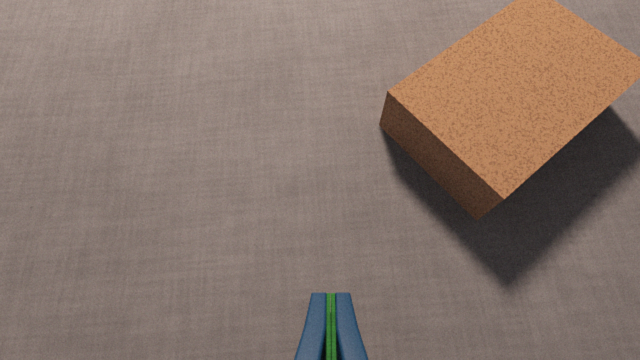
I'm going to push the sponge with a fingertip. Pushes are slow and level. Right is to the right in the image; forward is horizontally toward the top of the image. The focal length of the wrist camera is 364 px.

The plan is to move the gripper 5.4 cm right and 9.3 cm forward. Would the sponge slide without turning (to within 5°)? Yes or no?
No

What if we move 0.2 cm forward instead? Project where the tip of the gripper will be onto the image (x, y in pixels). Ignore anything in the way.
[330, 303]
